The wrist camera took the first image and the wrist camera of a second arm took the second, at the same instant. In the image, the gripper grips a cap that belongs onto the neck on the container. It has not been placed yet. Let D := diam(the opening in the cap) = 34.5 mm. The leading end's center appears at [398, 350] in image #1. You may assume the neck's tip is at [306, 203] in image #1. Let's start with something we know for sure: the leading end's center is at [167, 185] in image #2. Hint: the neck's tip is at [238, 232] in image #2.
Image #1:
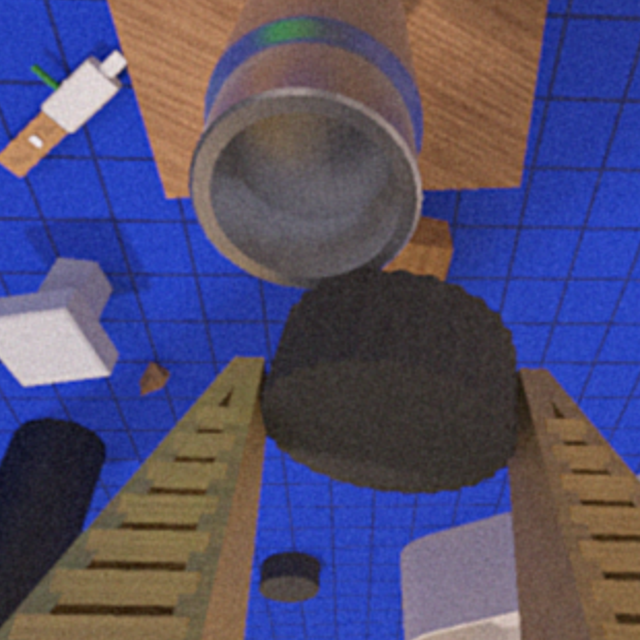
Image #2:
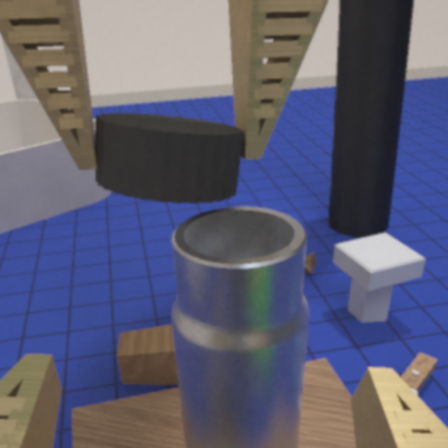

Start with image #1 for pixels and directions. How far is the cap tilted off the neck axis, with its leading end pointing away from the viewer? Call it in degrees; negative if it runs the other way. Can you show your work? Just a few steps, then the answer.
If it were straight, the cap would be seen about 46° from end-on
It's seen about 53° from end-on
Its back end leans 53 - 46 = 7° away from the viewer, so its leading end points toward the viewer
Answer: -7
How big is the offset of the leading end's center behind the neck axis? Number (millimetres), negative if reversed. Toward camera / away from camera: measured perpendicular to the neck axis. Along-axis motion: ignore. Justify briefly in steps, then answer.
Image #1: leading end at [398, 350], neck at [306, 203]
Image #2: leading end at [167, 185], neck at [238, 232]
Let g be the gap along the axis, d the offset away from image #1's camera, and s the offset to the right in image #1
s ≈ 14.0 mm
In image #1 it looks 21.7 mm out along the axis: 0.53 g + 0.84 d - 0.13 s = 21.7
In image #2 it looks 13.2 mm out along the axis: 0.9 g + 0.43 d - 0.1 s = 13.2
Solving: g = 4.1 mm, d = 25.4 mm
Answer: 25.4
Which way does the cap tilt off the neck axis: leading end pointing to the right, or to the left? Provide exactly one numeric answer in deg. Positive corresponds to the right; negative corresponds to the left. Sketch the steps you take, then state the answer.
Leading end at [398, 350]
10 mm back along its center line: [390, 402]
If it were straight, that would be at [401, 397]
The difference has a component of 10.8 px to the left
At about 6.48 px/mm, that's 10.8 / 6.48 = 1.7 mm
Its back end leans asin(1.7 / 10) = 10° that way, so its leading end points to the right
Answer: 10
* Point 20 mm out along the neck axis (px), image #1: [295, 296]
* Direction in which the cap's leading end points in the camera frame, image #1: [0.13, -0.75, 0.65]
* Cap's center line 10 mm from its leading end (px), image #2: [169, 147]
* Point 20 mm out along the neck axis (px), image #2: [237, 149]
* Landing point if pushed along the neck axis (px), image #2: [168, 199]
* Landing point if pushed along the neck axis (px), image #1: [397, 333]
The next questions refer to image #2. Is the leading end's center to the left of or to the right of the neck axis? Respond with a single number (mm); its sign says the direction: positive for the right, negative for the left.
-17.7
